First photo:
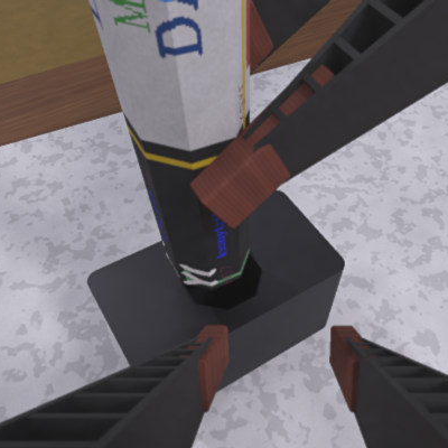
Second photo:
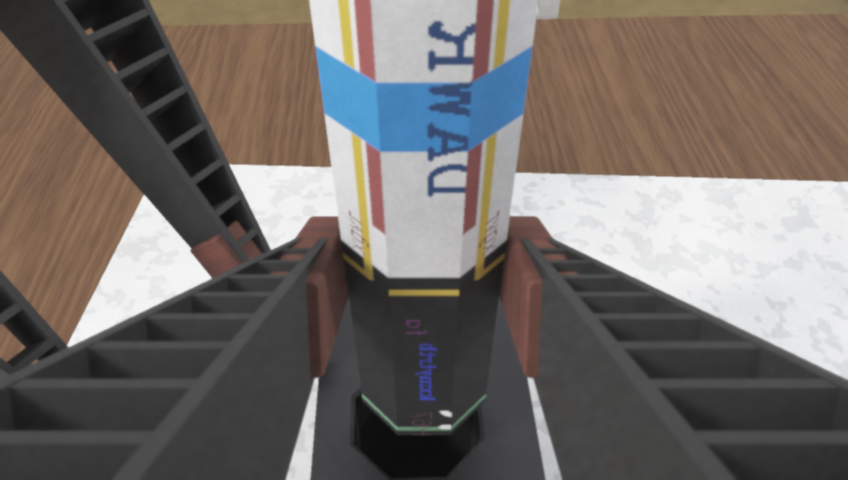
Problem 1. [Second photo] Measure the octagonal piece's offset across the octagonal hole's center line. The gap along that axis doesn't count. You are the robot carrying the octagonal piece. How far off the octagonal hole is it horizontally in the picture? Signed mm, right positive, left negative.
+2.0 mm
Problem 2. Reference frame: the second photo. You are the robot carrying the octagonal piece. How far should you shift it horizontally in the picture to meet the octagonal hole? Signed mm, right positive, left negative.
-2.0 mm
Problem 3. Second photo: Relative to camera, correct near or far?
Near
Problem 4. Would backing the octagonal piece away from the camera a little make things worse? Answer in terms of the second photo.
Yes
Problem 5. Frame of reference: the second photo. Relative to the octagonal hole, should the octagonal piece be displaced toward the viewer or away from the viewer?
Toward the viewer
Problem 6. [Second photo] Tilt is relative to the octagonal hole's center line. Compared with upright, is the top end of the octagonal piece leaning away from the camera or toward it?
toward
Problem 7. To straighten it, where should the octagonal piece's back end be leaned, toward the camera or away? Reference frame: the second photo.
It should be leaned away from the camera.
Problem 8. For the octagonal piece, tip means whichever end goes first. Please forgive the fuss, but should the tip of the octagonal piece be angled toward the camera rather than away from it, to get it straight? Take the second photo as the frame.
Yes
